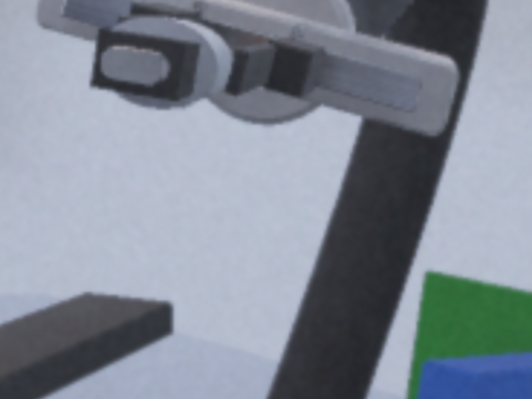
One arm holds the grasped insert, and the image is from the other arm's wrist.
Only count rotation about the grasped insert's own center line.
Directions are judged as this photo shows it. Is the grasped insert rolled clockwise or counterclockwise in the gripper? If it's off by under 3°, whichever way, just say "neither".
Counterclockwise
